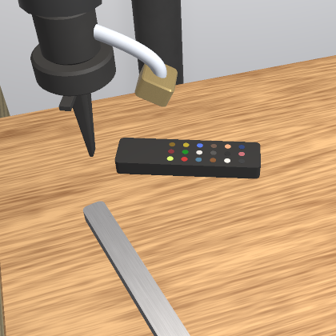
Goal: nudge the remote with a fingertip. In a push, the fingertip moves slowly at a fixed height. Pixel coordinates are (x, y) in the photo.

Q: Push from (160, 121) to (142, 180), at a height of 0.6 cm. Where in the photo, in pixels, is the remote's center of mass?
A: (188, 157)

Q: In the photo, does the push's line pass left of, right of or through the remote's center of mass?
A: Left of it

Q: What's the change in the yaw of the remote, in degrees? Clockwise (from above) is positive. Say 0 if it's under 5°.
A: -38
